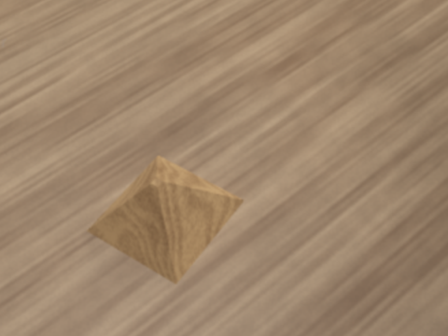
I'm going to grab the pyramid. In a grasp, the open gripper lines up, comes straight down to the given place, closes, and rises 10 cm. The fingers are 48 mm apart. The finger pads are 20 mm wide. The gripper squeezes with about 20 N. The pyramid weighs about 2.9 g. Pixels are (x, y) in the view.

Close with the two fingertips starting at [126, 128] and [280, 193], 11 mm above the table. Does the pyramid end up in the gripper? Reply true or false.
false
